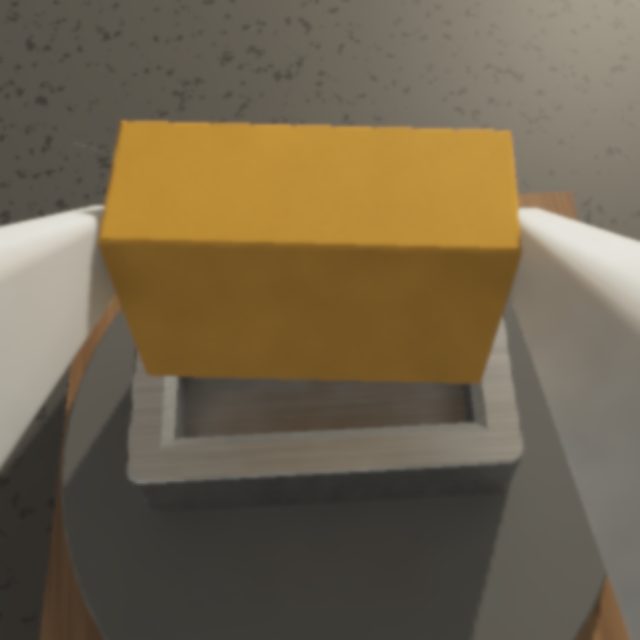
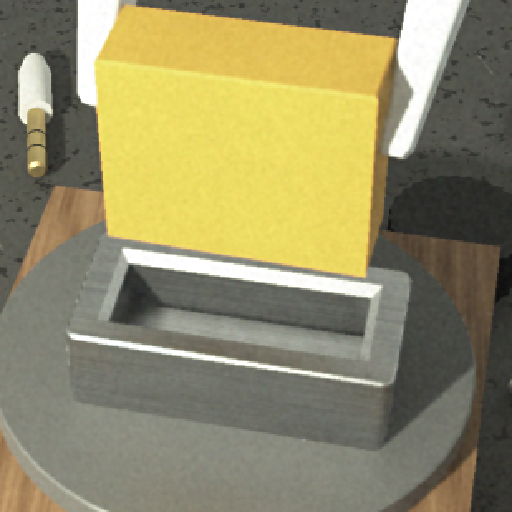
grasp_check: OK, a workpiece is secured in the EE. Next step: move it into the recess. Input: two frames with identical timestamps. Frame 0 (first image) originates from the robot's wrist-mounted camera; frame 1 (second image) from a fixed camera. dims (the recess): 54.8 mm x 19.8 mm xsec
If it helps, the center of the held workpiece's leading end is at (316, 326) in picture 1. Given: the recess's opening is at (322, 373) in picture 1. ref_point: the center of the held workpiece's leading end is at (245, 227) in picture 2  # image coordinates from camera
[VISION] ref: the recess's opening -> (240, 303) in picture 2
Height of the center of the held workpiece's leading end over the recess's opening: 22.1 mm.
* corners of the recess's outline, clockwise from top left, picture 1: (178, 331), (463, 316), (475, 419), (172, 435)
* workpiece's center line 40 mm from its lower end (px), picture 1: (313, 202)
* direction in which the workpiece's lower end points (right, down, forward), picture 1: [-0.02, 0.60, 0.80]
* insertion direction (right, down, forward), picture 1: [0.02, 0.58, 0.82]
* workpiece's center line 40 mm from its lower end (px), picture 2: (244, 71)
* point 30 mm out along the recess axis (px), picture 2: (245, 197)
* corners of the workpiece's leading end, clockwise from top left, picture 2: (136, 180), (380, 218), (362, 277), (111, 235)
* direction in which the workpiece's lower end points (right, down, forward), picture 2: [0.07, 0.68, 0.73]
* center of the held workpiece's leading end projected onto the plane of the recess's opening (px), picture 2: (241, 303)
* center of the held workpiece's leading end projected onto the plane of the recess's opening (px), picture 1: (321, 373)

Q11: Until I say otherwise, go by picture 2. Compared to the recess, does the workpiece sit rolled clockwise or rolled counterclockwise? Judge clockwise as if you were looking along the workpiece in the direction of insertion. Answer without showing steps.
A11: clockwise

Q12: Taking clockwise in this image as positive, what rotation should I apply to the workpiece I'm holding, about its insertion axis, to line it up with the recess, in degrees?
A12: -4°

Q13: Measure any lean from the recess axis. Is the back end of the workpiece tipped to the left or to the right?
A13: left

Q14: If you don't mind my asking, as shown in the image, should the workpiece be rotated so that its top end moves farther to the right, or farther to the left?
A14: Its top end should move 2° farther to the right.
